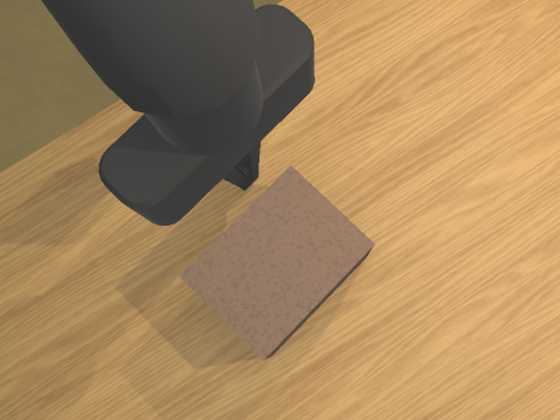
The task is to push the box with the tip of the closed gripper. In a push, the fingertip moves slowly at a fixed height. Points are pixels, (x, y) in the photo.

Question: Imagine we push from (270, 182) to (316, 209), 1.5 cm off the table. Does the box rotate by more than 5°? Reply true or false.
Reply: true
